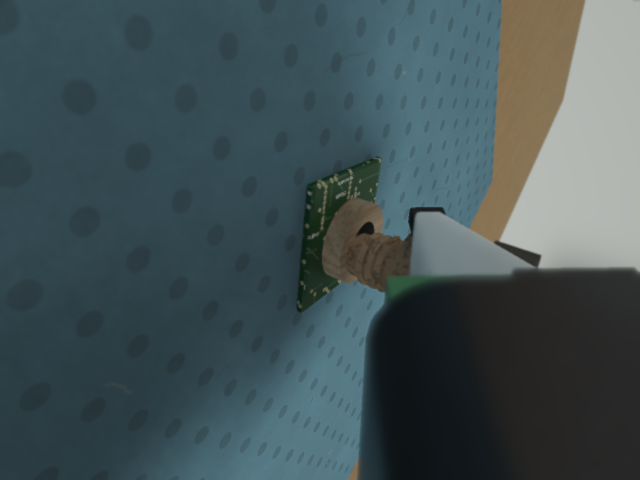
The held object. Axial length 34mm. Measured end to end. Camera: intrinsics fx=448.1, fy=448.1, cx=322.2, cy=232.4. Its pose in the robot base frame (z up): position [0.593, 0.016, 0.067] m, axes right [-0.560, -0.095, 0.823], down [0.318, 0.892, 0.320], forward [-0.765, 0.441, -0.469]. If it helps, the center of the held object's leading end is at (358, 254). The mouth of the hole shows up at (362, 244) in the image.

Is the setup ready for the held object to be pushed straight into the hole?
Not yet. Swing the held object's tail end 2° toward the bottom of the picture and 12° away from the viewer, pivoting on its tip. Shift the held object 3.5 mm toward the top of the picture and 3.7 mm away from the viewer. Then slide it straight in.
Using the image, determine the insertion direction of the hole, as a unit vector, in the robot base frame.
[0.00, 0.00, -1.00]
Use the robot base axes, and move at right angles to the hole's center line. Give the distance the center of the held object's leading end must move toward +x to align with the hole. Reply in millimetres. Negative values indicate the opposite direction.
-5.0
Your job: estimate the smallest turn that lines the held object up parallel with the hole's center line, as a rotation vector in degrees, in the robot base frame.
[-8, -9, 0]
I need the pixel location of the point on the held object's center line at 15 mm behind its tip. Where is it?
(397, 267)
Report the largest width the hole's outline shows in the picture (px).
47 px
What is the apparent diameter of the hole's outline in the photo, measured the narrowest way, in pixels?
18 px
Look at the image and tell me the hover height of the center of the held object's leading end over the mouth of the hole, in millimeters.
1.5 mm
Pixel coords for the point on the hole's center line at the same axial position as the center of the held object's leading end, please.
(366, 245)
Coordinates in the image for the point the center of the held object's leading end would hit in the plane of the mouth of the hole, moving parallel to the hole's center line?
(354, 252)
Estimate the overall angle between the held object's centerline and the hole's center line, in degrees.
12°
